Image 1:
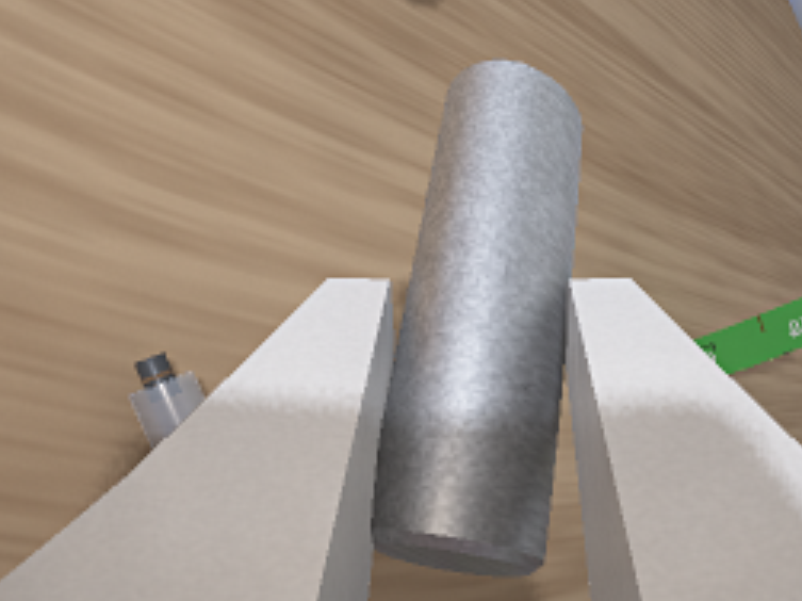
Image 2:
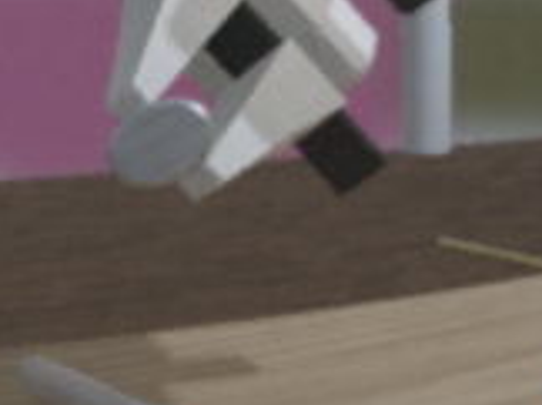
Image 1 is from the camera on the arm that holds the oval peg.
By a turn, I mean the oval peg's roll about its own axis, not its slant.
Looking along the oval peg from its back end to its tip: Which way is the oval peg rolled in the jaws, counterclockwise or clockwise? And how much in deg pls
counterclockwise, 15°
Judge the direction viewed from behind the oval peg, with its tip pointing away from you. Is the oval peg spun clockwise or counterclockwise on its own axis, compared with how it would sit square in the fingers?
counterclockwise
